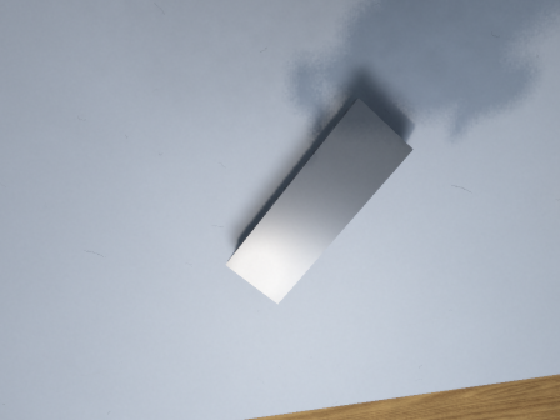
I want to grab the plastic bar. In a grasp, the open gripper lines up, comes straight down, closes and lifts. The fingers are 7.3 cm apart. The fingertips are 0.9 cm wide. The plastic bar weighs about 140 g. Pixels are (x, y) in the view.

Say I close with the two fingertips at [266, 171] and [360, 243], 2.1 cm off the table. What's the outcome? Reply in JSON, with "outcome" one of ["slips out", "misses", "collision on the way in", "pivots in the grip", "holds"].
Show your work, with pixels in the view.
Way in: clear.
The fingers overlap it by 0.8 cm from their tips.
Width at the pads: 4.1 cm
Once gripped, the pads press on it head-on.
Weight: about 140 g
Center of mass: [315, 205], 0.1 cm horizontally from the middle of where it's gripped
The pads can hold that.
Answer: {"outcome": "holds"}
